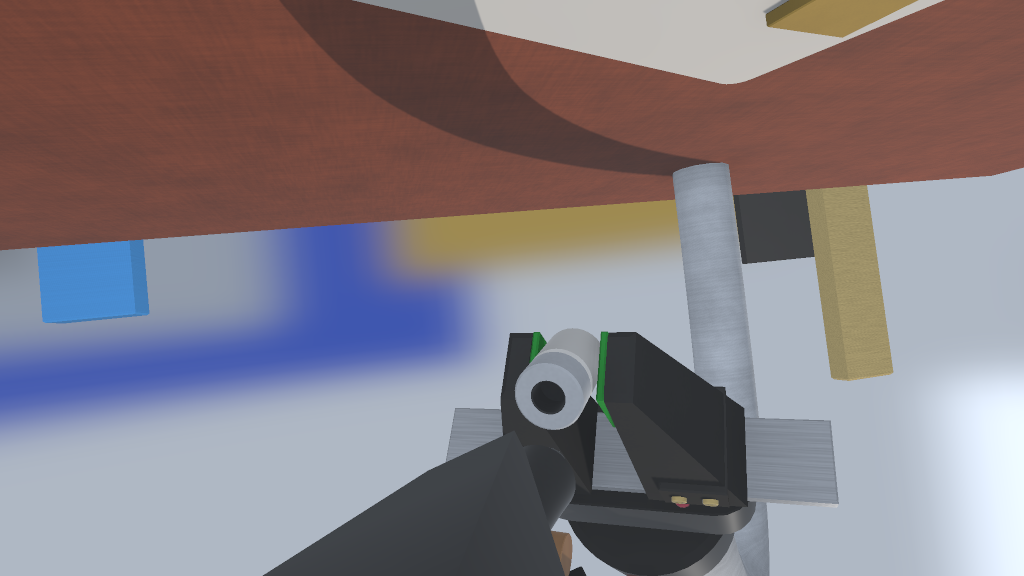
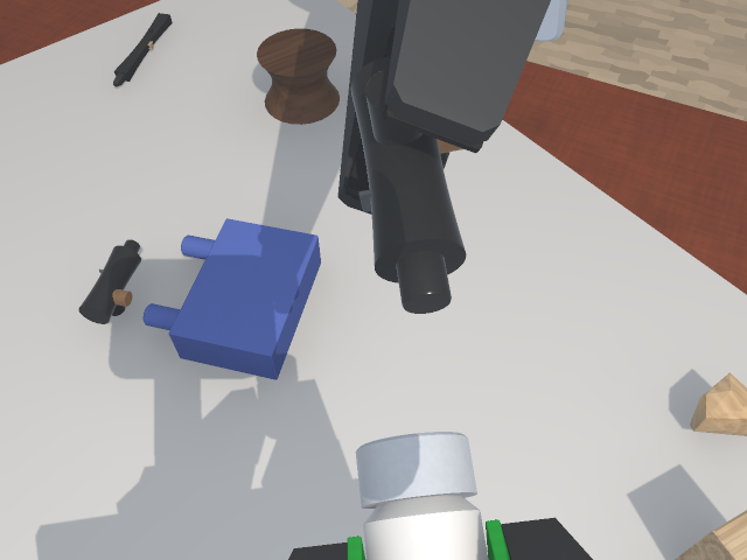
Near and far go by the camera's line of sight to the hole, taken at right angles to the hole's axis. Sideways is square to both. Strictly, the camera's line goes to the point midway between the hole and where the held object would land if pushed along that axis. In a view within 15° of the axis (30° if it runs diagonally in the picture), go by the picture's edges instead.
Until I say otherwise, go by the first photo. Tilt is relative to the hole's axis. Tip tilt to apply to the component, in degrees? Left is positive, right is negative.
+3°
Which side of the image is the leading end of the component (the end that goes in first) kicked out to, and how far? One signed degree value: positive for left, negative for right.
-3°
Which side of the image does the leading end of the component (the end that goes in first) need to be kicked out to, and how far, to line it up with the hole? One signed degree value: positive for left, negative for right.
3°
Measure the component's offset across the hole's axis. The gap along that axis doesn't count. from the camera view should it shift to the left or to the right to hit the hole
to the left
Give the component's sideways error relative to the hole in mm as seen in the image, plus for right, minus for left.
+6.2 mm
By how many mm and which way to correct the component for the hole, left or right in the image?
6.2 mm left
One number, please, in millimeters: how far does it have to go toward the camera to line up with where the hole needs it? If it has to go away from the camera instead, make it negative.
+2.0 mm
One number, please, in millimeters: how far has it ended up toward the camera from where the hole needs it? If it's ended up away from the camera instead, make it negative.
-2.0 mm
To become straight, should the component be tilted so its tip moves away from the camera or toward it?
It should be tilted so its tip moves toward the camera.
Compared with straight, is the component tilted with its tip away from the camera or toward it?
It's tilted with its tip away from the camera.
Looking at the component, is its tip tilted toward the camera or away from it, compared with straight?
away
